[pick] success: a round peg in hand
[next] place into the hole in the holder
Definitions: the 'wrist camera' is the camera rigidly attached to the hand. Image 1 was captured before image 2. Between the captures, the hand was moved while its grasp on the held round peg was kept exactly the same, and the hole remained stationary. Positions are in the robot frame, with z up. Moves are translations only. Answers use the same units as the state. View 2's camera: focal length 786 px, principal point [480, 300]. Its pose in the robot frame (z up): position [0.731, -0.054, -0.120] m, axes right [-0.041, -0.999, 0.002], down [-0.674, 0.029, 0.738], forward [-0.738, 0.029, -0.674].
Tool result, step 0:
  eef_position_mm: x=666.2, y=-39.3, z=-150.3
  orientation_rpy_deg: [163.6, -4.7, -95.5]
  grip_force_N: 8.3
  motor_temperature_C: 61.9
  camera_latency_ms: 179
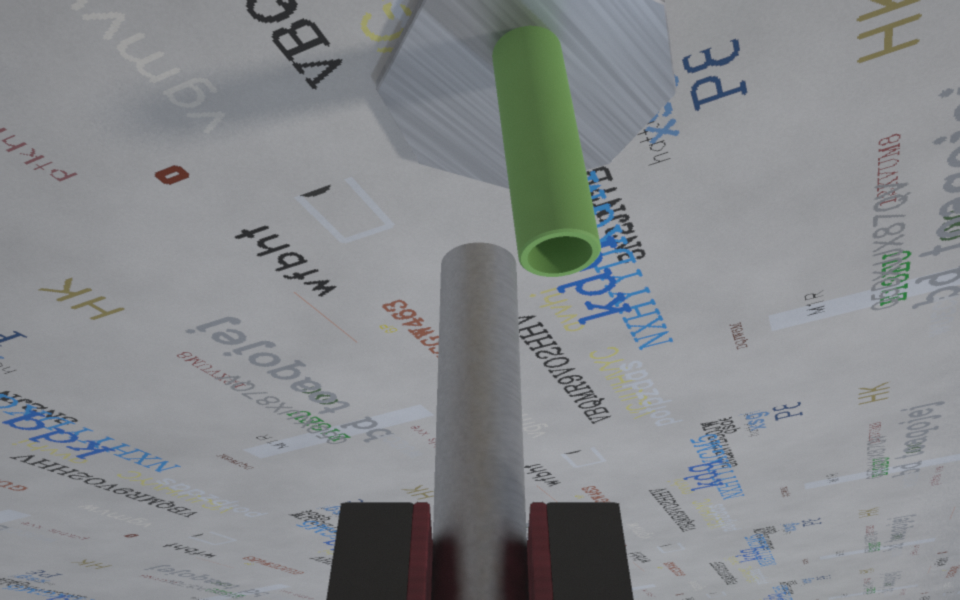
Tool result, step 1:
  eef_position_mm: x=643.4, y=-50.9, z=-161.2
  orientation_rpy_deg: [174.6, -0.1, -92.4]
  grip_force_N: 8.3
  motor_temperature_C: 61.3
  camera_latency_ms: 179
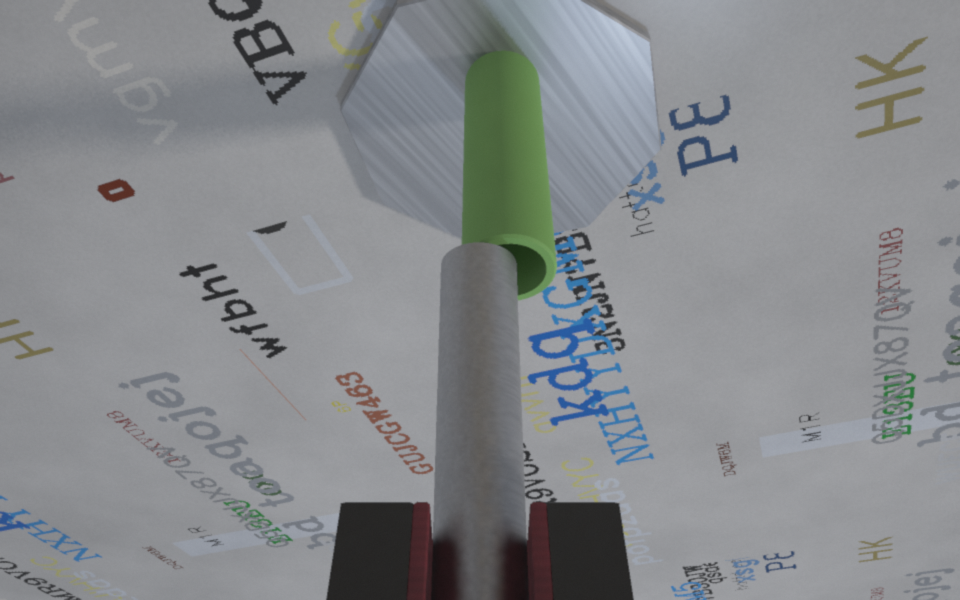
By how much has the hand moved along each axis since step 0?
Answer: x=-22.8, y=-11.6, z=-10.9

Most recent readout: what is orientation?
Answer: [174.6, -0.1, -92.4]

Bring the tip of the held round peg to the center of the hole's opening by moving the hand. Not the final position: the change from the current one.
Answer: x=-2.4, y=-4.4, z=-1.1
